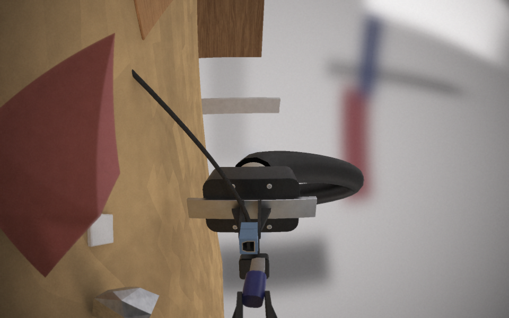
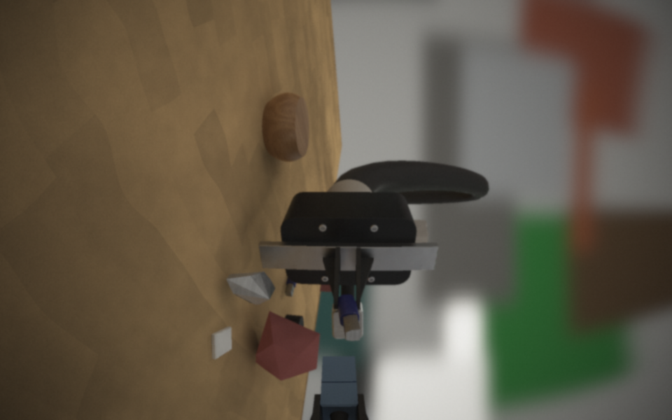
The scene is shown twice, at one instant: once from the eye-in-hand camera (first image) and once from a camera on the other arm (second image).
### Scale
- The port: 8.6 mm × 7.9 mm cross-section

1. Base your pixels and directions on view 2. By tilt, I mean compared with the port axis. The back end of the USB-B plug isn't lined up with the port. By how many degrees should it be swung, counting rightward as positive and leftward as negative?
+5°

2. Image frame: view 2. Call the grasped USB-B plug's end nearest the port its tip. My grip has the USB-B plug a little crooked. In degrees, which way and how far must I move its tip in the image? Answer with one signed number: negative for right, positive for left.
5°

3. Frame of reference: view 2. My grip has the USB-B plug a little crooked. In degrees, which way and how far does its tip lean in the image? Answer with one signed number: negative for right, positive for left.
-5°

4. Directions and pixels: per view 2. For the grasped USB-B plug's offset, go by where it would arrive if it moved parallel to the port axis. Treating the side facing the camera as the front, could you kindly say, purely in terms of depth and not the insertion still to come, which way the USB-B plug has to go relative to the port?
Toward the front

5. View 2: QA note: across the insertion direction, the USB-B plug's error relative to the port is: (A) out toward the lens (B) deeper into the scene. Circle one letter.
B

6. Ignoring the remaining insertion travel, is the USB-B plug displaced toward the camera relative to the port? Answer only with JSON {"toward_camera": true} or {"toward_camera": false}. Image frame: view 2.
{"toward_camera": false}

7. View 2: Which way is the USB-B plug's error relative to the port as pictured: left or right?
Right

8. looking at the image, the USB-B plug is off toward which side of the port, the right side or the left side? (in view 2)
the right side
